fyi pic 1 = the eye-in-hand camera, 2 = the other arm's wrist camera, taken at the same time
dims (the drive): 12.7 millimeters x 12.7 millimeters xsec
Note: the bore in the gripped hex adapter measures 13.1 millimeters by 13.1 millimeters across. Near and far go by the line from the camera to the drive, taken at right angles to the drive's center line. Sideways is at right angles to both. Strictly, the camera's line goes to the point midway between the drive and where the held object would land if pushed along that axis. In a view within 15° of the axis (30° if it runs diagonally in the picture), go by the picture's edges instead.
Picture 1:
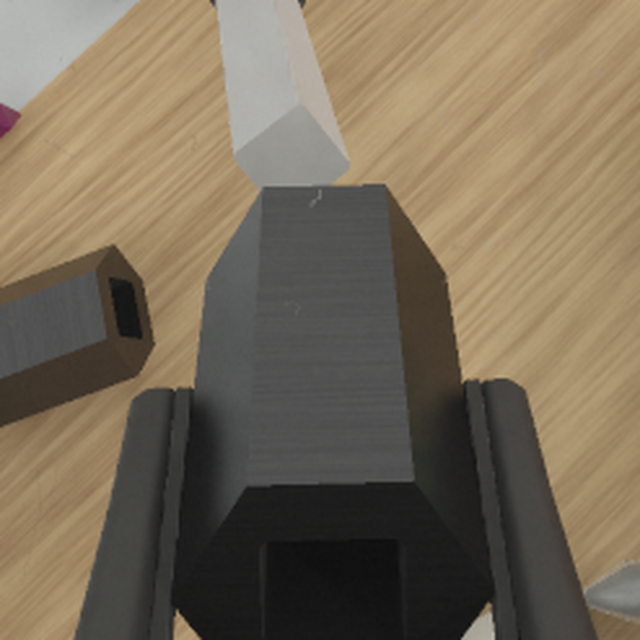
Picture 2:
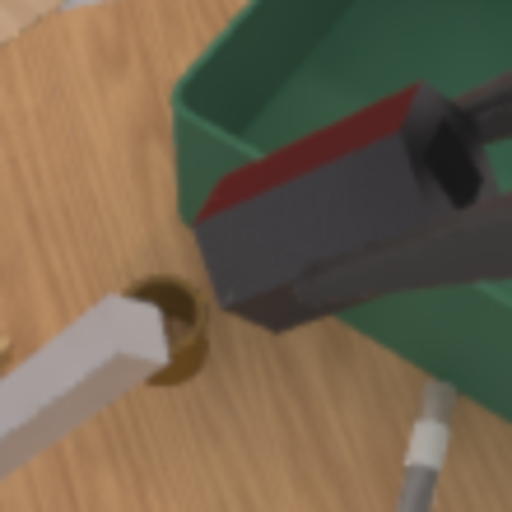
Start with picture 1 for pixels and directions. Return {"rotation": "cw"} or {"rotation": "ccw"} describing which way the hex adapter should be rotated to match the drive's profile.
{"rotation": "ccw"}
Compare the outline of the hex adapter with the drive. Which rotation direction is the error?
Clockwise
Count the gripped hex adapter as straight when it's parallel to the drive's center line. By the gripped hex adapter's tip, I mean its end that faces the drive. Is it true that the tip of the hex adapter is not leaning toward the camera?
No
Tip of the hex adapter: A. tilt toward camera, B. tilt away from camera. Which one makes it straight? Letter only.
B
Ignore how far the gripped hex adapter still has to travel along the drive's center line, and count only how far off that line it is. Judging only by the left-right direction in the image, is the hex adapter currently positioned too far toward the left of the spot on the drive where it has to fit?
No
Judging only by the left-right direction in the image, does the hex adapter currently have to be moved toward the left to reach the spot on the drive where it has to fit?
Yes
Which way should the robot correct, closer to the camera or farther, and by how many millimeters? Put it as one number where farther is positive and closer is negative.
-2 mm
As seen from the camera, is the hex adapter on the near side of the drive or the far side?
far
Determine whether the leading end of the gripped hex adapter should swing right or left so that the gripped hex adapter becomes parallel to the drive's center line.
Left
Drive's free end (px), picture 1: (292, 161)
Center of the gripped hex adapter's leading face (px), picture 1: (326, 274)
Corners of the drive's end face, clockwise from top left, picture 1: (230, 155), (301, 101), (353, 167), (283, 220)
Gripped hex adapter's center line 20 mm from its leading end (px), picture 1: (328, 399)
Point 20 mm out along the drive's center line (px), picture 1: (306, 227)
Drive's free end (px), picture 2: (138, 329)
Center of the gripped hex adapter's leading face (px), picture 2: (247, 256)
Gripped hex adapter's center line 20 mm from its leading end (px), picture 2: (336, 219)
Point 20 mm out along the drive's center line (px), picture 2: (206, 277)
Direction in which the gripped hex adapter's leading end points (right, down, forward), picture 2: [-0.74, 0.23, 0.64]
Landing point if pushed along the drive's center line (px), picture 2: (147, 330)
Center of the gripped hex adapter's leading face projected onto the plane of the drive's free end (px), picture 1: (302, 172)
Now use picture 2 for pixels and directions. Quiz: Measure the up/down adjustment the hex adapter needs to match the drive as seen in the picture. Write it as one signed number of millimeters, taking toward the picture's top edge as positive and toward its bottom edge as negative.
+1 mm
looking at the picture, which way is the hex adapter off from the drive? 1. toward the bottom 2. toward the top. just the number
1
